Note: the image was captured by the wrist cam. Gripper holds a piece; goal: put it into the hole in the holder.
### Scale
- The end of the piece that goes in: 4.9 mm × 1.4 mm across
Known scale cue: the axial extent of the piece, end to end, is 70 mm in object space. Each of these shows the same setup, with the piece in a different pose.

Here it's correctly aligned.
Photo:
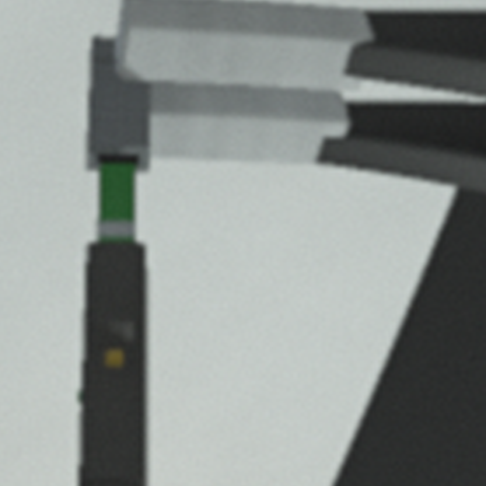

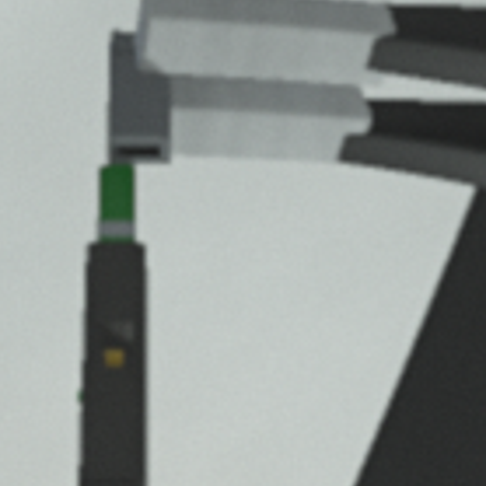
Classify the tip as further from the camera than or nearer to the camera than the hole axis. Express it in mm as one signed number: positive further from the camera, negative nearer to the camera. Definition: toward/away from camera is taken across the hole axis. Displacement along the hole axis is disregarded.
3
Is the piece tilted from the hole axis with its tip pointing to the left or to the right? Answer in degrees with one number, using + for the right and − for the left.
0.0
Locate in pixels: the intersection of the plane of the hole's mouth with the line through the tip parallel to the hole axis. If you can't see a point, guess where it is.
[117, 166]

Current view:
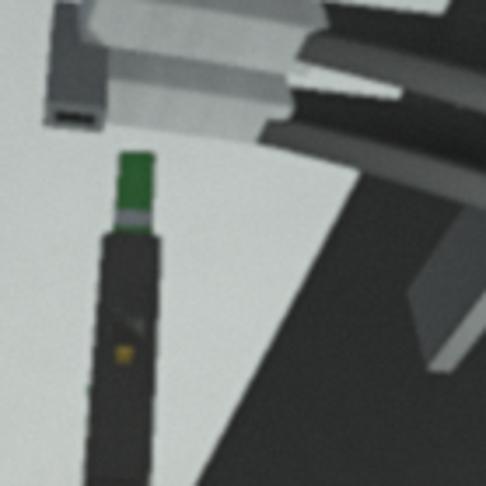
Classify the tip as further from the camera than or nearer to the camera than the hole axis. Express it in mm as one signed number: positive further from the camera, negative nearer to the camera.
-2
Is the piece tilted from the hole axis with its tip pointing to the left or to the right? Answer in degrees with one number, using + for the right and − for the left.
2.4
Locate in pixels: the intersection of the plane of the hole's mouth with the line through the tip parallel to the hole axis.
[137, 108]

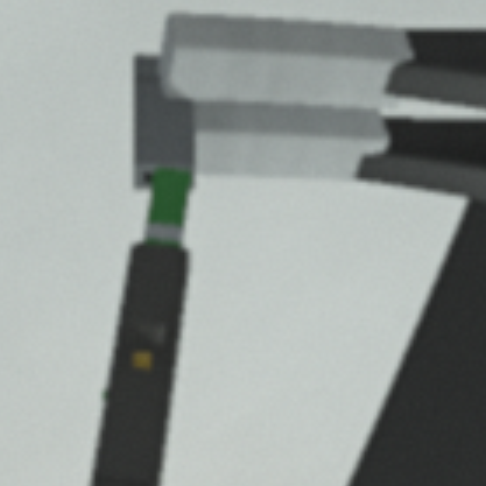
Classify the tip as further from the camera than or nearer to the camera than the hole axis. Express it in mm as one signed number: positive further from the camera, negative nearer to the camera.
-3
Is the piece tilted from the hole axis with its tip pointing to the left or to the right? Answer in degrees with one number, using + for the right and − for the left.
7.0
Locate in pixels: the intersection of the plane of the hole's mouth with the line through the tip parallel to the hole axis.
[173, 163]
